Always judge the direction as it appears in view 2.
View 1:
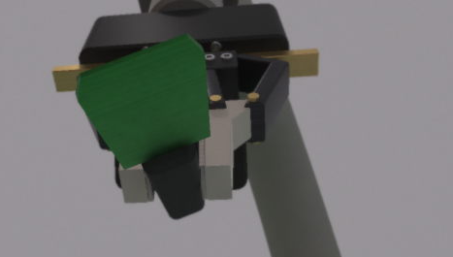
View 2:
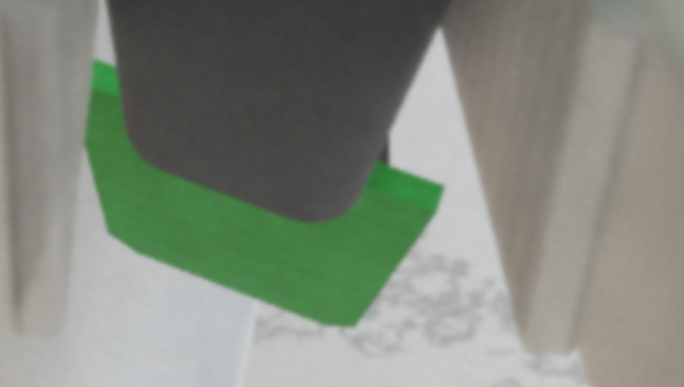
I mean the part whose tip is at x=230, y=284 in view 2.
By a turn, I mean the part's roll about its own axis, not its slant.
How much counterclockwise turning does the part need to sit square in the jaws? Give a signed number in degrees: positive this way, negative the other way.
19
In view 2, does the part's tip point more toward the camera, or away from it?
Away
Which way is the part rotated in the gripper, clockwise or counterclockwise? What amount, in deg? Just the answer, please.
Clockwise, 19°
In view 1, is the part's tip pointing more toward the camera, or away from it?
Toward
